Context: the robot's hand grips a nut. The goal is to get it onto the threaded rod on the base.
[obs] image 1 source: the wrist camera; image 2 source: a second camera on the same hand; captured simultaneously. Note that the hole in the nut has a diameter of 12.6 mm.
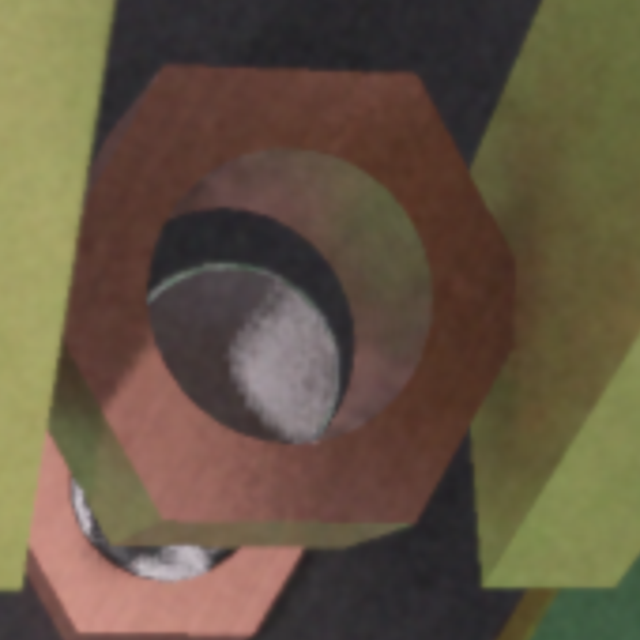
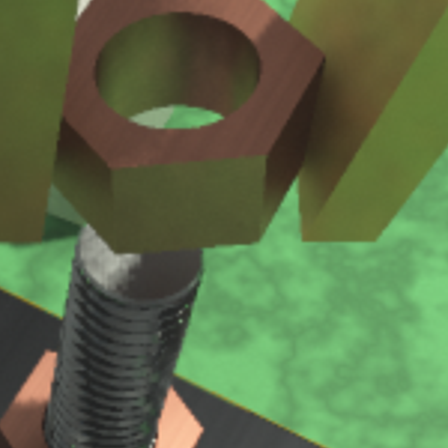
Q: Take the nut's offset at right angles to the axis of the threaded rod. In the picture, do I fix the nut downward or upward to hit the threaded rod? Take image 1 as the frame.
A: Fix it upward in the picture.
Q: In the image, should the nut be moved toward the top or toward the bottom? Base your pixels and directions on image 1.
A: Top
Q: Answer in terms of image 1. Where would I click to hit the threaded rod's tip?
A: (227, 373)
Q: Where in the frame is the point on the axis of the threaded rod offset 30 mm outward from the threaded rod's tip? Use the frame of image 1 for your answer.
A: (322, 201)
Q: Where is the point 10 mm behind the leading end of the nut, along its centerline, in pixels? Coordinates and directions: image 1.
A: (289, 297)
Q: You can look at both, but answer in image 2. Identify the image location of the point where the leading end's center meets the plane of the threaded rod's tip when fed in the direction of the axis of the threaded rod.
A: (156, 241)
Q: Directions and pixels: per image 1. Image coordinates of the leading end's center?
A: (225, 342)
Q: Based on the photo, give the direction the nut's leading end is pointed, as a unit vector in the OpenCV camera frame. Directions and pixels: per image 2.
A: [0.13, 0.54, 0.83]
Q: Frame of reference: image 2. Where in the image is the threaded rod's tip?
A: (141, 250)
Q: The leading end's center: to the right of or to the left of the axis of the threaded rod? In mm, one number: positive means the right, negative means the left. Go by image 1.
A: -1
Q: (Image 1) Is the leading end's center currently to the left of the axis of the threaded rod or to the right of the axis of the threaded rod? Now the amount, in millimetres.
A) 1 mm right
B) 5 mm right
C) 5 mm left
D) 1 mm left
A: D
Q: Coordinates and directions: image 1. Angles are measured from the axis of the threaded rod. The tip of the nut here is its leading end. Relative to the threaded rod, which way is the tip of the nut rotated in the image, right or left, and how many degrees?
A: Left, 9 degrees
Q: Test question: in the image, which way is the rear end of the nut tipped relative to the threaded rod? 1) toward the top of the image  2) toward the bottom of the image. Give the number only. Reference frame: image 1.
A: 2
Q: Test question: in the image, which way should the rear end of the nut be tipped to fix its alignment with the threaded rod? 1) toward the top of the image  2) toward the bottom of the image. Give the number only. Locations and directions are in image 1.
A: 1
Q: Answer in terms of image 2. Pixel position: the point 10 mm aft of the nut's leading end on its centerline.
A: (176, 70)
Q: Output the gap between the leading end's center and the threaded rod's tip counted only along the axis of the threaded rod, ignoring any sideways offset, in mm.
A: 11
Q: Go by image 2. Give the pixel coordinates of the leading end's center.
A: (175, 161)
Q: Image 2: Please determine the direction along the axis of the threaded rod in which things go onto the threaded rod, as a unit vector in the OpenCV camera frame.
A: [-0.02, 0.51, 0.86]
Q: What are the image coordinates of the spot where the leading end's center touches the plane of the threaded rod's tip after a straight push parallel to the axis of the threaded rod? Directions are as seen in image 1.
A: (200, 392)
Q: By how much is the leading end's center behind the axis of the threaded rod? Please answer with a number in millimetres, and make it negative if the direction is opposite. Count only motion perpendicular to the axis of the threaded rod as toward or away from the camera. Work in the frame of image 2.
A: 1
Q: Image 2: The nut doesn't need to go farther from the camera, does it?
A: No, it doesn't.
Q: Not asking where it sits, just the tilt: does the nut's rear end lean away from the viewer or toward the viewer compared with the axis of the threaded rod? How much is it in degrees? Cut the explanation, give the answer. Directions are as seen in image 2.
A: 0°
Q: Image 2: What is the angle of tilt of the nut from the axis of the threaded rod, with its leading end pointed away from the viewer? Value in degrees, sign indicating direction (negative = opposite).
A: 0
